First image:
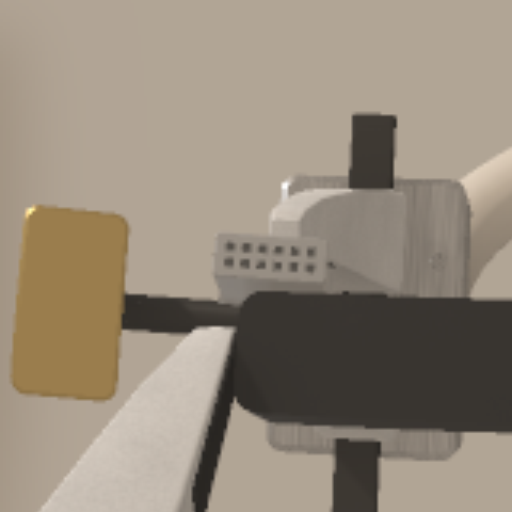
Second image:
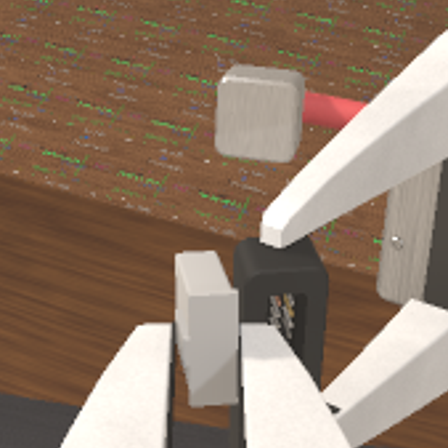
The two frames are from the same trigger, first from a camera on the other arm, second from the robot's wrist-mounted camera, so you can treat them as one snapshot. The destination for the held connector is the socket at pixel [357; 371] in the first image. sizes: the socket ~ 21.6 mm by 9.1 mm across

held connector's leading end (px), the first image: (270, 257)
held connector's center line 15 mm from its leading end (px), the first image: (273, 276)
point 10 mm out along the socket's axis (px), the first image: (363, 379)
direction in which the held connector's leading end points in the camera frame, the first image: [0.10, -0.37, -0.92]
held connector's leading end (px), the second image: (196, 299)
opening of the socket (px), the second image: (285, 335)
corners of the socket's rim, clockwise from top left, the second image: (267, 295), (307, 293), (302, 372), (264, 375)
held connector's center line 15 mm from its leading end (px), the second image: (207, 330)
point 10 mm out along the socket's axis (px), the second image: (294, 359)
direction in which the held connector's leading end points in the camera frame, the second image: [-0.15, -0.24, 0.96]
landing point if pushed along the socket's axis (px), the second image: (189, 268)
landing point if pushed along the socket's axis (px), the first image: (256, 240)
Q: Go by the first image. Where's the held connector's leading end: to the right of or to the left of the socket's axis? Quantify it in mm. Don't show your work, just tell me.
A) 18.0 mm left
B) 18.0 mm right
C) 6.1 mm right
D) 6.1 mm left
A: A
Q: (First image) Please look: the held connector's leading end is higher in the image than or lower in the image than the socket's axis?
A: higher
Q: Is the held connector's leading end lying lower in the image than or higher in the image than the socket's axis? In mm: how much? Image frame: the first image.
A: 22.8 mm higher
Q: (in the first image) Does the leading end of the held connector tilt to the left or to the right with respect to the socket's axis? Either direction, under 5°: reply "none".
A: right
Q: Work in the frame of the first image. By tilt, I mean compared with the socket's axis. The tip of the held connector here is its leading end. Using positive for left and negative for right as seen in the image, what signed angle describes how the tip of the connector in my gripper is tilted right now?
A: -8°
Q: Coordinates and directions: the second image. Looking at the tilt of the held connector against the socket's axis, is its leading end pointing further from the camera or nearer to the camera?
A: further
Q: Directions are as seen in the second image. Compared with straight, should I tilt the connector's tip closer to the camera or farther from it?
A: Closer to the camera.
